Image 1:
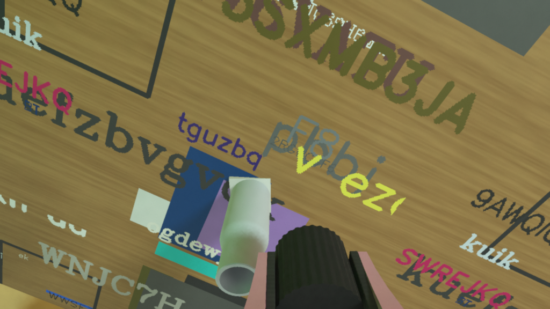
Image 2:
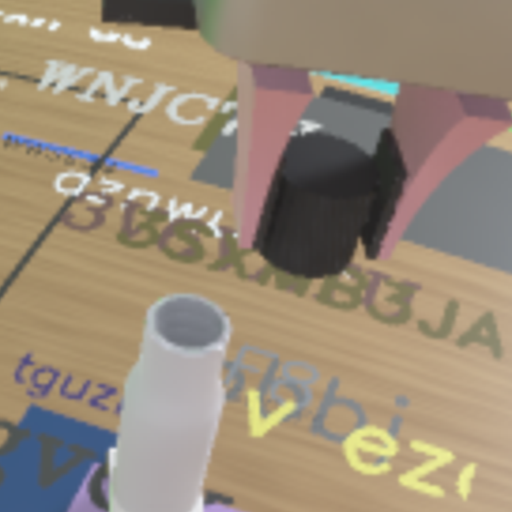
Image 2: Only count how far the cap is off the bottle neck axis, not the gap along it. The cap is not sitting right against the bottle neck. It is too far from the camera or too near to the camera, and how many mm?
Too far from the camera, by 26.5 mm.
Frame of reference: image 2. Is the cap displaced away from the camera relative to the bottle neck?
Yes
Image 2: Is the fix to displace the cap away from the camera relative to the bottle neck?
No
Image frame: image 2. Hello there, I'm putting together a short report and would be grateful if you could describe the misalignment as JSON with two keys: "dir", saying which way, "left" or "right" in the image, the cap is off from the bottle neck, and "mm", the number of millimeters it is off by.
{"dir": "right", "mm": 19.4}
